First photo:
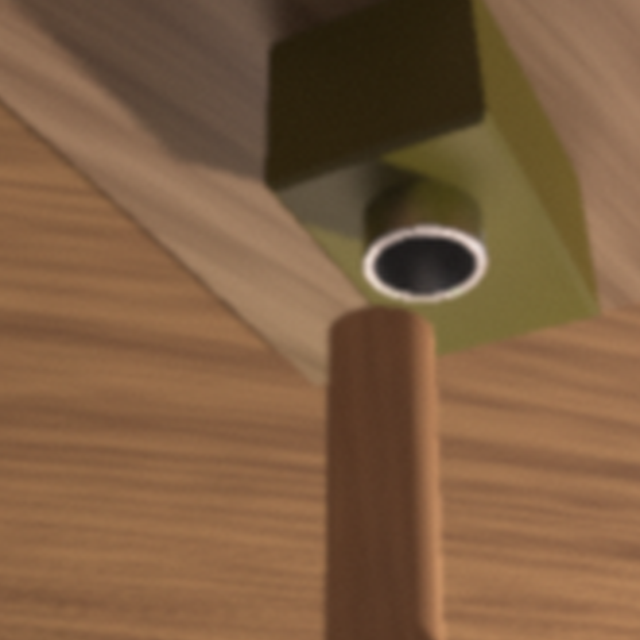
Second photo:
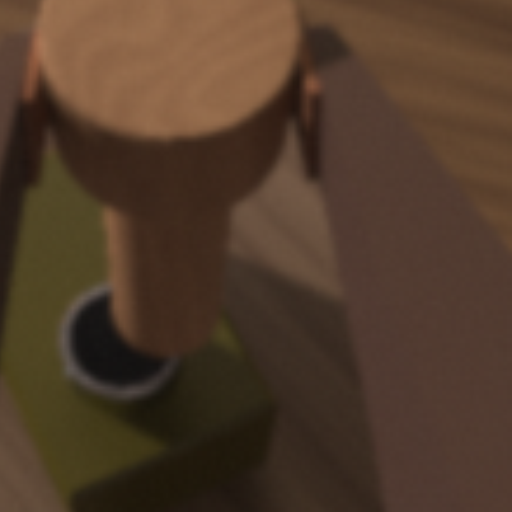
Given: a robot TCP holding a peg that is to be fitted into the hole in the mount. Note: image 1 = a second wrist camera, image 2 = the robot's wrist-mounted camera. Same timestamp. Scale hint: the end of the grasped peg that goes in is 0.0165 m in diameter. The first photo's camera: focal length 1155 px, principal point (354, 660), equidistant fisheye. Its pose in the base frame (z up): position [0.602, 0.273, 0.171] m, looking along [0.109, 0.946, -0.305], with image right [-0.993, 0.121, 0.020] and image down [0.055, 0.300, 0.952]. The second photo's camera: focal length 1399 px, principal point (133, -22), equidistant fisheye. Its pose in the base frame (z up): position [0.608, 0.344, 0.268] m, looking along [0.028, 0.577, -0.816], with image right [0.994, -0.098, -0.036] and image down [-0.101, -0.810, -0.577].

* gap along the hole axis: 13.8 mm
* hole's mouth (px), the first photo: (425, 266)
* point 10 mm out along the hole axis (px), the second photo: (118, 315)
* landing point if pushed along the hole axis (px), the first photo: (377, 266)
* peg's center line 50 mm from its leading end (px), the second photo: (169, 152)
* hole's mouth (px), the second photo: (121, 337)
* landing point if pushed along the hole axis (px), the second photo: (168, 337)
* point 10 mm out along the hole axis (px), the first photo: (428, 315)
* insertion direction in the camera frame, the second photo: [0.04, 0.58, 0.82]
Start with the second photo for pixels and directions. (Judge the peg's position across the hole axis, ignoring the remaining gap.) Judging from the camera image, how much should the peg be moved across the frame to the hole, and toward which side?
7.6 mm toward the left
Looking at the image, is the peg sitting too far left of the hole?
No
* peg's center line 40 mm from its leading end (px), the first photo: (383, 570)
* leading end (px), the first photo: (380, 335)
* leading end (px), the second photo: (167, 306)
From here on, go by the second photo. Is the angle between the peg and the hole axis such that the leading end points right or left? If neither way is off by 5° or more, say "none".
none
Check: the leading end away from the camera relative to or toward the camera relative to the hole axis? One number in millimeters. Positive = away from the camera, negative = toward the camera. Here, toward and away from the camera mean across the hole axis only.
-0.7
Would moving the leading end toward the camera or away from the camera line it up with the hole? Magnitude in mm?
away, 0.7 mm
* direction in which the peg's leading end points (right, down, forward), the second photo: [0.02, 0.58, 0.82]
